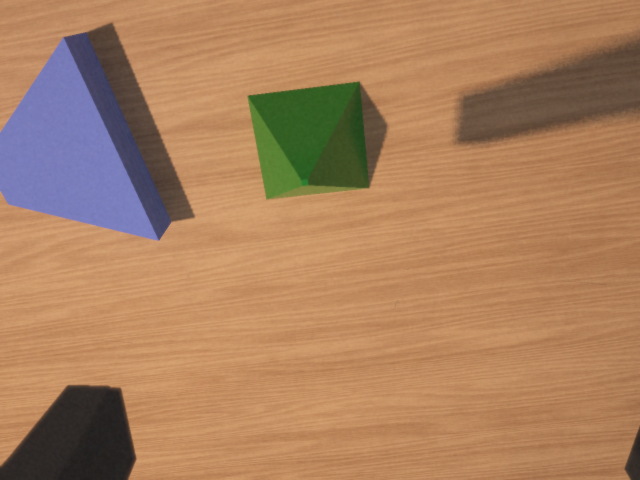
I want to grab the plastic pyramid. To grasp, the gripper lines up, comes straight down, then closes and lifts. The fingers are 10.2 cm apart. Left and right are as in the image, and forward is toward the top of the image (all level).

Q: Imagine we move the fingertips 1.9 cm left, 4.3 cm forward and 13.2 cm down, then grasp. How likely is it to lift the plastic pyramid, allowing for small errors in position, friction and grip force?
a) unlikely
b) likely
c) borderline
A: a
